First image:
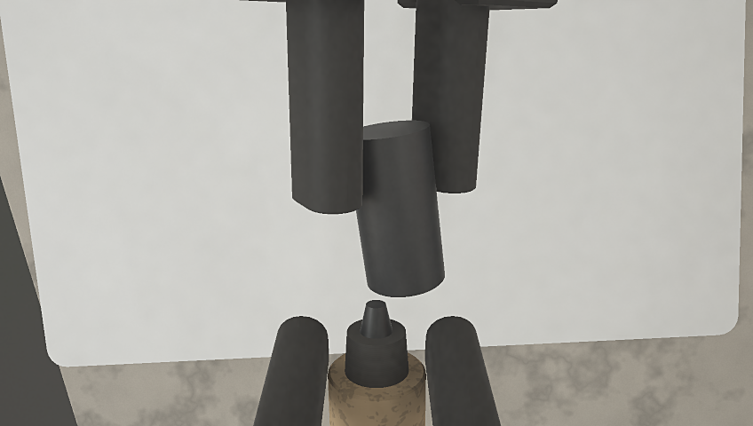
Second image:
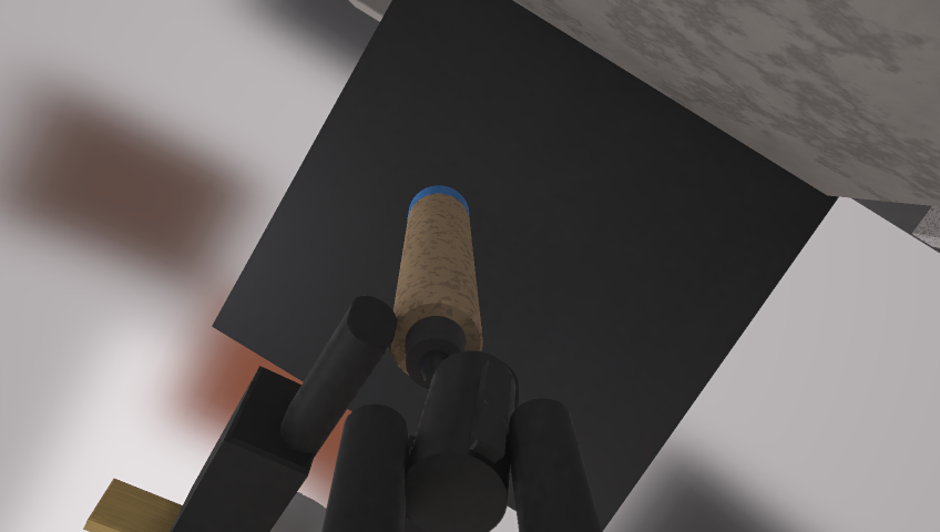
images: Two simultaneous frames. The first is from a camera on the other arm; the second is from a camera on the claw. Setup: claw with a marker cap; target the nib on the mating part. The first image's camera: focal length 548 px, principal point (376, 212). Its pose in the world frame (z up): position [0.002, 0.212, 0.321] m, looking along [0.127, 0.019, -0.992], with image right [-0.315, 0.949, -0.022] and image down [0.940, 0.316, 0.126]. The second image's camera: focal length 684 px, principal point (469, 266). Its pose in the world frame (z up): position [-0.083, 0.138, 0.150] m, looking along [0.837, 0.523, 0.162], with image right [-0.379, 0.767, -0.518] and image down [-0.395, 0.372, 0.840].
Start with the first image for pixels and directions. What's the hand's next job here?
Tilt the marker cap's rear end 6.8° right and 3.8° farther from the camera, pivoting on its leading end. Move the marker cap 6.9 mm left and 4.8 mm closer to the camera. Then push it straight on.
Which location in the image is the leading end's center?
(405, 279)
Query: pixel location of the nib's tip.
(375, 303)
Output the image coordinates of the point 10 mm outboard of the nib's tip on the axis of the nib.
(375, 262)
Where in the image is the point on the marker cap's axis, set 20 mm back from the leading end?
(395, 198)
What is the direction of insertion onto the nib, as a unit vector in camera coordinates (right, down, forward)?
[0.01, 0.96, 0.27]
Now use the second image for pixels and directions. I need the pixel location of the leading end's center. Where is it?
(473, 387)
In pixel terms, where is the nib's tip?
(435, 379)
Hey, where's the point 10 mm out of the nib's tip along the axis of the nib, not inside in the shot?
(434, 404)
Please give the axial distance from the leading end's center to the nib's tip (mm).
4.1
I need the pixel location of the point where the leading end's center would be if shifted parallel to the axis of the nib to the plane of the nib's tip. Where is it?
(472, 377)
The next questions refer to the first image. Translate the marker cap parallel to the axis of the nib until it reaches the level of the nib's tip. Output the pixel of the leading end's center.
(405, 295)
